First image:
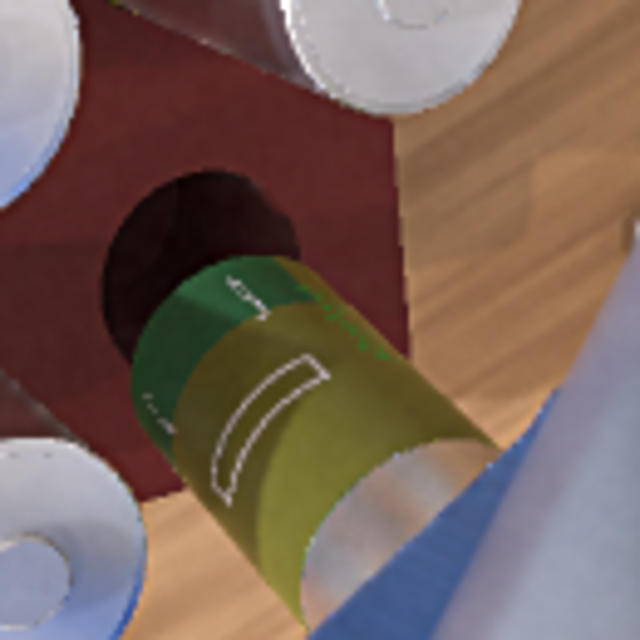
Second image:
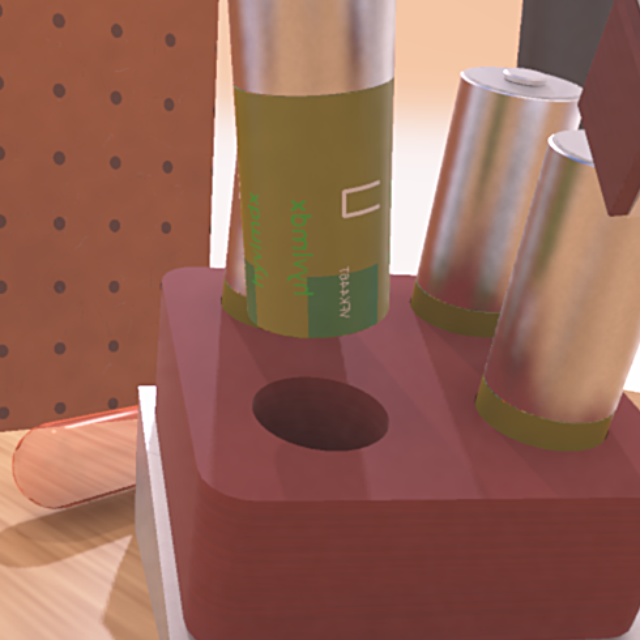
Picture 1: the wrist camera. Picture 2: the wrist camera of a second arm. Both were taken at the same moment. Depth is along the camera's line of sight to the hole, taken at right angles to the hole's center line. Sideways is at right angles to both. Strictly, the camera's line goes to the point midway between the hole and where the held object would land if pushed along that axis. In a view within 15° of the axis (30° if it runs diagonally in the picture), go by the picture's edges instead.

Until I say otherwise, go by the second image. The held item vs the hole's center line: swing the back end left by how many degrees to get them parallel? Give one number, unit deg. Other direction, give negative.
-10

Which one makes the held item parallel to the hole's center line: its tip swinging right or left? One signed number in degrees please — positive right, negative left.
-10

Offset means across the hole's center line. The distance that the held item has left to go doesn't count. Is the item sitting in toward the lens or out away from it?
out
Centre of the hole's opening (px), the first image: x=202, y=279
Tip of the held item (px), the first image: x=237, y=360
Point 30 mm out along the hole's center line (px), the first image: x=365, y=382
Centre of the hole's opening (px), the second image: x=320, y=412
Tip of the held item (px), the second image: x=317, y=309
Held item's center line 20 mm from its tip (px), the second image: x=315, y=174
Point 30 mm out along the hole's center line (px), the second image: x=353, y=226
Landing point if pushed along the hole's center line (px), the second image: x=303, y=396
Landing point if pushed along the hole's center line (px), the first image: x=162, y=309

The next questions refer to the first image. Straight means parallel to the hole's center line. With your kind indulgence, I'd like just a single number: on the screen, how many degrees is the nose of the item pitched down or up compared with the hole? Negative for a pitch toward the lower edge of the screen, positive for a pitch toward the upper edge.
+9°
